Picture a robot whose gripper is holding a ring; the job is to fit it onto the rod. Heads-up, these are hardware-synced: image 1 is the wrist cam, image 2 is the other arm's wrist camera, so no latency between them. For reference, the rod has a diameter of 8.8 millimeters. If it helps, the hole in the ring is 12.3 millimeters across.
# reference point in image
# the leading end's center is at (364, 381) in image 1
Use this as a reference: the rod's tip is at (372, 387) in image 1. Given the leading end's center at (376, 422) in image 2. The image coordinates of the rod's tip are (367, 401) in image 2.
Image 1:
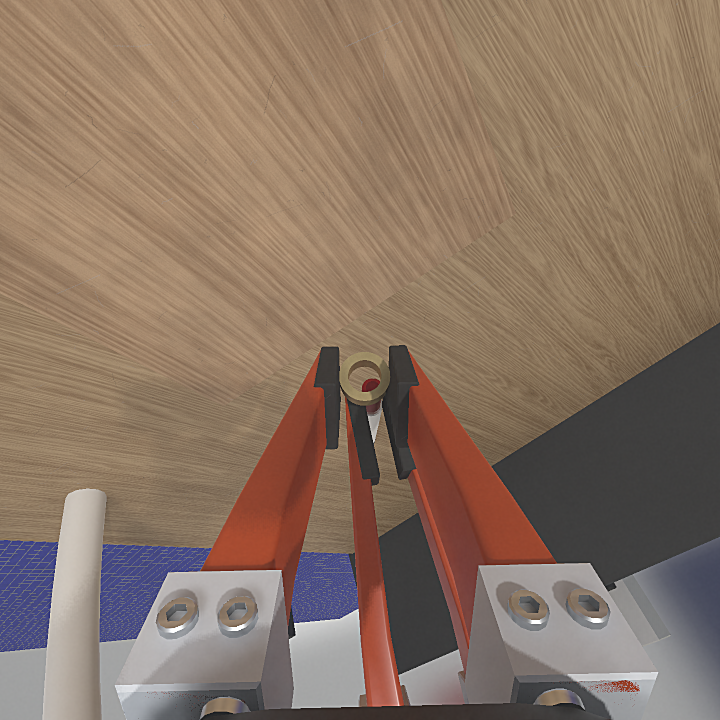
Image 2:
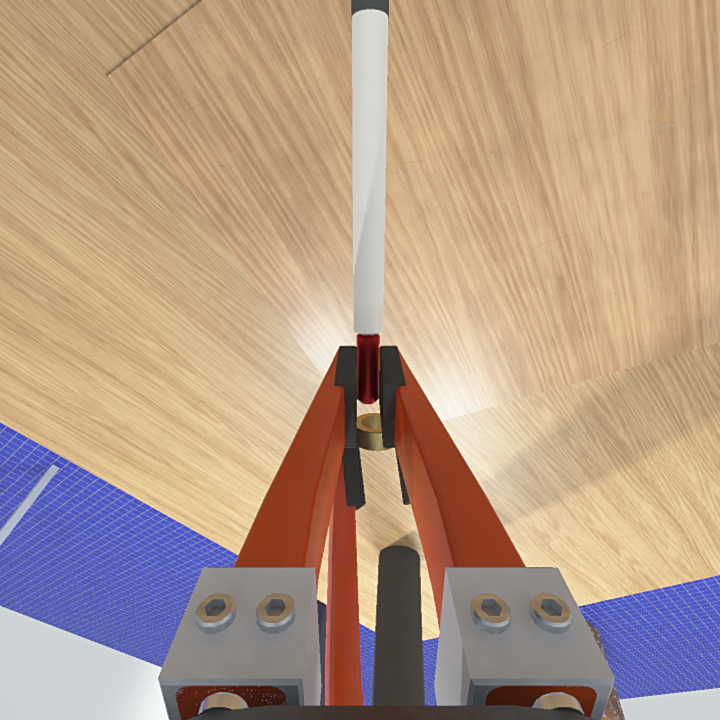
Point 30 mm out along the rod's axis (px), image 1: (375, 363)
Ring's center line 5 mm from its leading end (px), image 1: (364, 378)
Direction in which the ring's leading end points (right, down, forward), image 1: [0.00, 0.33, 0.95]
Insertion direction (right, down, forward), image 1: [0.00, 0.33, 0.95]
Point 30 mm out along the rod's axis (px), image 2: (367, 468)
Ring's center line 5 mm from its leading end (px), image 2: (376, 433)
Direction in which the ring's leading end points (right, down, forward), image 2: [0.00, -0.95, -0.30]
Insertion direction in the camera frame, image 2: [0.00, -0.95, -0.30]
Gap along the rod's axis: 9.0 mm
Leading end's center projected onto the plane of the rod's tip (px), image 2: (376, 401)
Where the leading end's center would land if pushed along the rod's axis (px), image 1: (364, 388)
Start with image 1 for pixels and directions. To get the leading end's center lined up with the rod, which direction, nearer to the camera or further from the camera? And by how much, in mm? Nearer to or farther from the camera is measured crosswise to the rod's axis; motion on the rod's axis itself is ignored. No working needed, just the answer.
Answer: 0.5 mm further
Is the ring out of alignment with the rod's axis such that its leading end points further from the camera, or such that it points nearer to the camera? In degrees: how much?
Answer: 0°
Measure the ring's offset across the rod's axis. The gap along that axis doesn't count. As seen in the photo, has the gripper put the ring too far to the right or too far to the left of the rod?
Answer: It has put it too far to the left.
